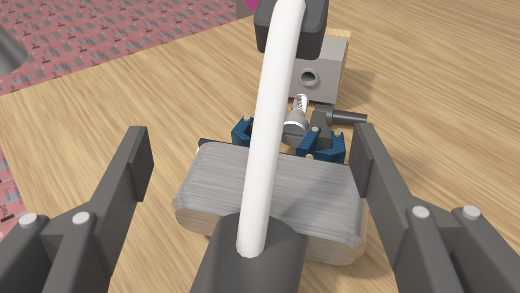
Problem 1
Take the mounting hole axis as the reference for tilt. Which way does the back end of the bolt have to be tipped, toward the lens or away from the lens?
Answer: Away from the lens
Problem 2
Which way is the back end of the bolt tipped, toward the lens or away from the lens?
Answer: Toward the lens
